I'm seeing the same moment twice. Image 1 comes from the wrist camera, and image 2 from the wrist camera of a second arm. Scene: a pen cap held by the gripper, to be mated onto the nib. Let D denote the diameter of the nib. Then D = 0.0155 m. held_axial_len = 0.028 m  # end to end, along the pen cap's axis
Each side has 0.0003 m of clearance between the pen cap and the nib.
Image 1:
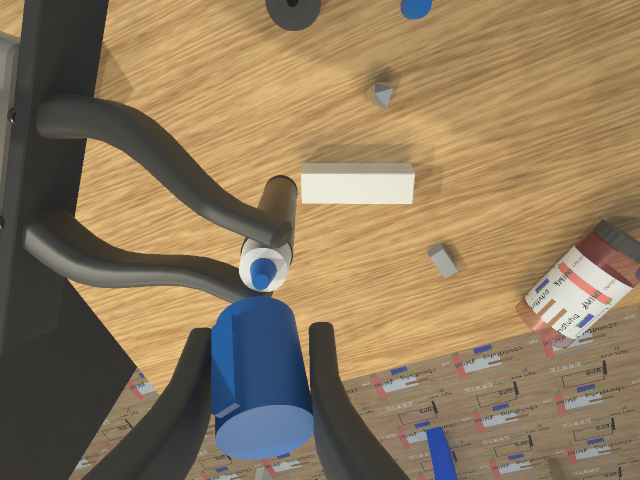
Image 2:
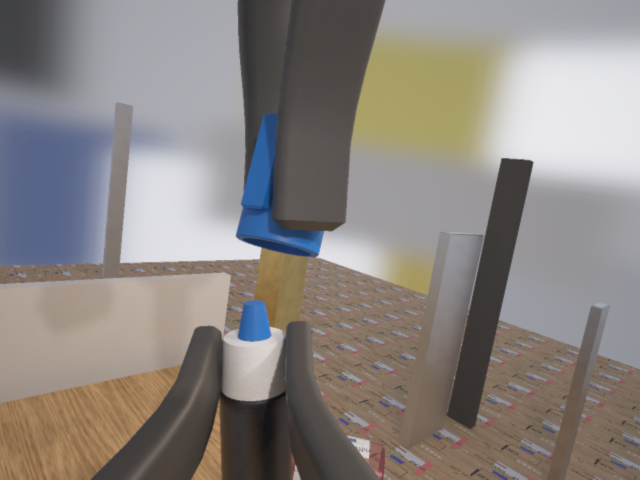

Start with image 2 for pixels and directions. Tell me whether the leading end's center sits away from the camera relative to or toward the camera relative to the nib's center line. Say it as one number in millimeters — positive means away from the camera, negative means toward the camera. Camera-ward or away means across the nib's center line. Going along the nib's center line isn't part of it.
1.1

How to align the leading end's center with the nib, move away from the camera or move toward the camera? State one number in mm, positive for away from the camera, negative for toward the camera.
-1.1

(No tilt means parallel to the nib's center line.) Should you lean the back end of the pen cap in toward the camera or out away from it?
toward

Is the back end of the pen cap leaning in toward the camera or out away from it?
away

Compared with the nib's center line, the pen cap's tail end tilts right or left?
Right

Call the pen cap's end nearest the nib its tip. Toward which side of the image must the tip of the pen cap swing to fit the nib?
Right
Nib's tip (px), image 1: (260, 282)
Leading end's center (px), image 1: (255, 324)
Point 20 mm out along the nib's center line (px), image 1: (252, 320)
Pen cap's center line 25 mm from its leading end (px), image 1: (265, 419)
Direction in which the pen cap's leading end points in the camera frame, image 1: [-0.20, -0.59, 0.78]
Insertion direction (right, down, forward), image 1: [-0.04, -0.34, 0.94]
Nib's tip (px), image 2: (254, 302)
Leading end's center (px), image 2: (277, 247)
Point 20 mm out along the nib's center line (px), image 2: (252, 214)
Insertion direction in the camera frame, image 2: [0.00, 0.99, 0.10]
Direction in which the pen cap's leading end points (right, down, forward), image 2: [-0.21, 0.96, -0.16]
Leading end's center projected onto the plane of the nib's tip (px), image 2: (277, 300)
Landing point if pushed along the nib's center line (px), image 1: (260, 300)

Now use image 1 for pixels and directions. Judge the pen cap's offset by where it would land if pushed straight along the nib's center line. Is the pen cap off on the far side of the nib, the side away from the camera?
Yes

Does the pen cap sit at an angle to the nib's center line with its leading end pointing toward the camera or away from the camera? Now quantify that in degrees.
Toward, 15°
